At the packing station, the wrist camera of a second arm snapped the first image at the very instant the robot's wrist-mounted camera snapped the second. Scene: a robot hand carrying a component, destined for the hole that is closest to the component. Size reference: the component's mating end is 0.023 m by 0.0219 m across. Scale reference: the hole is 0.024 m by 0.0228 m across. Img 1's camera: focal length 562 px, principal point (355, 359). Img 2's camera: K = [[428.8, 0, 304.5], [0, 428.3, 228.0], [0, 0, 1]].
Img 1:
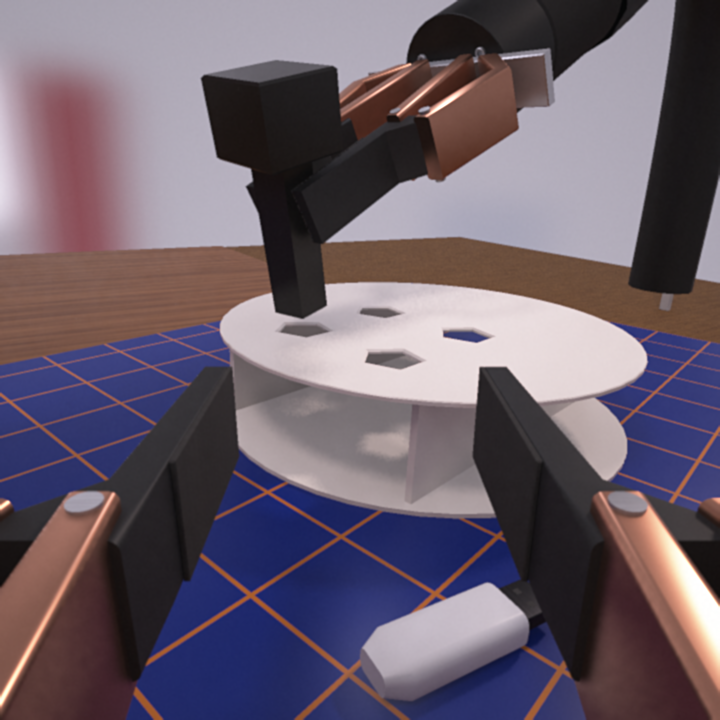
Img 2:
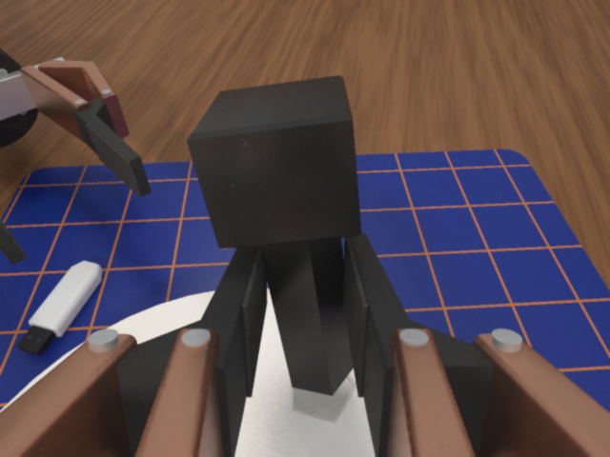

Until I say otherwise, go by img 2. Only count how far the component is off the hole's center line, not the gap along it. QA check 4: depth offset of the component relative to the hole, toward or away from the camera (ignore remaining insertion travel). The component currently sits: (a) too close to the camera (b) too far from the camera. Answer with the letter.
b
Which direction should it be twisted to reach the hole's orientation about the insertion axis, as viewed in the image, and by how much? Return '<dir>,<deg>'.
counterclockwise,2
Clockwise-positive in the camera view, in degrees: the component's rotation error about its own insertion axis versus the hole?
2°
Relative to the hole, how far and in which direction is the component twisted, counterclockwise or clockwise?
It's twisted 2° clockwise.
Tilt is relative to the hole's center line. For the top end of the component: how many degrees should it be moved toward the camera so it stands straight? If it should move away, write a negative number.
+15°
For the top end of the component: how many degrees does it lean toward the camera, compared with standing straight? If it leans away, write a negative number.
-15°
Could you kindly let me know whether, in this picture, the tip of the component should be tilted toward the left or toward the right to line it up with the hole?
The tip should be tilted toward the left.
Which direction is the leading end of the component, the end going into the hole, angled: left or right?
right
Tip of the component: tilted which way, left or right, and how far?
9° to the right
